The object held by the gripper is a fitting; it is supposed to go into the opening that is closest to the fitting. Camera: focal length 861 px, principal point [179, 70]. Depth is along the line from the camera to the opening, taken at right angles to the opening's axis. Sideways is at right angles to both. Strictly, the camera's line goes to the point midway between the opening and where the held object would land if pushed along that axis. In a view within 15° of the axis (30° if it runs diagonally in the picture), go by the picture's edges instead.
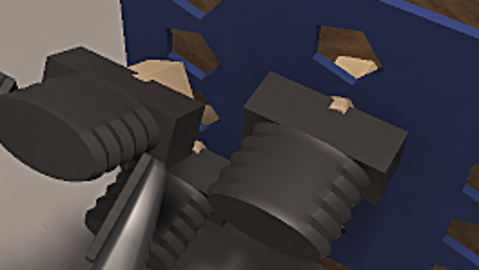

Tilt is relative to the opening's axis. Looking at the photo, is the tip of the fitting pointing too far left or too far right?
It's pointing too far right.

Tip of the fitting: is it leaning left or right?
Right.

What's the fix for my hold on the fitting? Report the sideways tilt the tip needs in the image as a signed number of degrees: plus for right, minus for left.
-15°

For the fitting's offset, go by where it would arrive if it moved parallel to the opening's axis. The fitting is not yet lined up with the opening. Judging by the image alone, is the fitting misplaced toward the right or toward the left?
Toward the right

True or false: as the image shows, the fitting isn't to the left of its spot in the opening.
True

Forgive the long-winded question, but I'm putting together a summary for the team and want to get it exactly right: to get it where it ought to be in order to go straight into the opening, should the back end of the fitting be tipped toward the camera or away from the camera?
Away
